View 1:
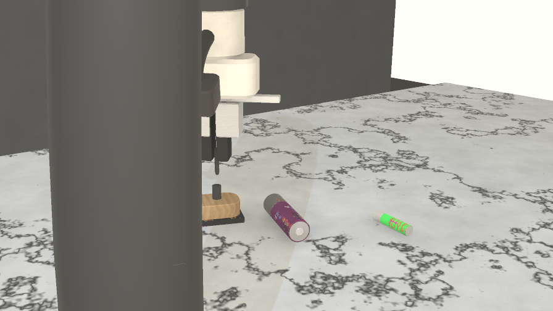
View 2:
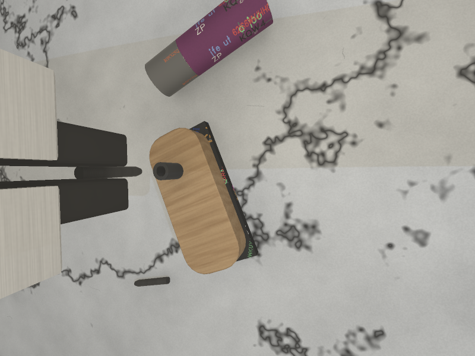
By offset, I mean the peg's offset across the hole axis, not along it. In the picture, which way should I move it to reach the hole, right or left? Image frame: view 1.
left
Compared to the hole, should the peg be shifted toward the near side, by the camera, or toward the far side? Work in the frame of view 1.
Toward the near side, 3.3 mm.
